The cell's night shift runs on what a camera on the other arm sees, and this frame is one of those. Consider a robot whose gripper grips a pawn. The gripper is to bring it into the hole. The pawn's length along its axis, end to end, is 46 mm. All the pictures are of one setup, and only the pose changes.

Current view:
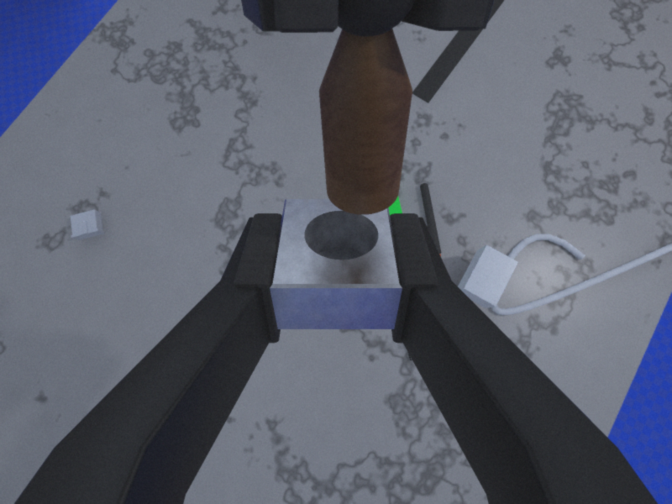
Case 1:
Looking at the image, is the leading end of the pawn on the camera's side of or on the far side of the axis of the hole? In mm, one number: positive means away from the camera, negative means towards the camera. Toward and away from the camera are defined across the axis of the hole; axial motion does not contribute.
1.2
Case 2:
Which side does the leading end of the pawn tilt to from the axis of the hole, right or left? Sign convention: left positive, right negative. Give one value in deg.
-1.7
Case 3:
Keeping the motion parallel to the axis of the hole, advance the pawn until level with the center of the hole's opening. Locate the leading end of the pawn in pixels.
(360, 230)
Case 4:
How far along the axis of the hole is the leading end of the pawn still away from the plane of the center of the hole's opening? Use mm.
11.9 mm

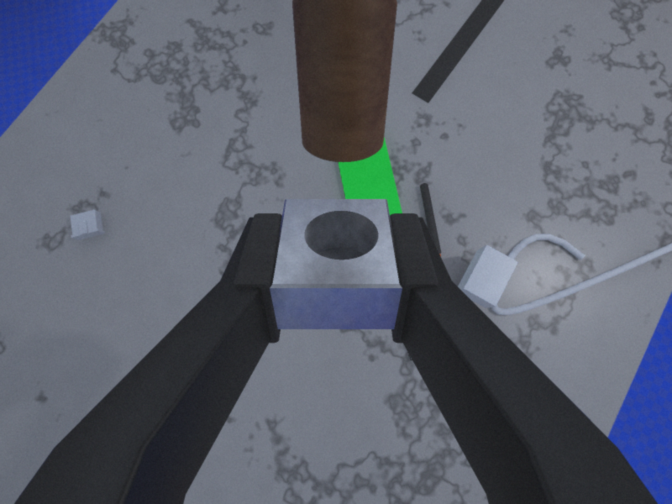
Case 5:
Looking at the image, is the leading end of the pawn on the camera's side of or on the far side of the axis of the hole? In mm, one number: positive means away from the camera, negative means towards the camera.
0.0
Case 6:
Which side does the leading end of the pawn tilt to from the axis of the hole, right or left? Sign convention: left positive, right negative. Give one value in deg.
0.0
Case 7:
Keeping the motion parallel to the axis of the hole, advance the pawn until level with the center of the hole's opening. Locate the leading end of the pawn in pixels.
(341, 233)
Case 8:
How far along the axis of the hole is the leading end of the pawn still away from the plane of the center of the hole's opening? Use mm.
23.9 mm
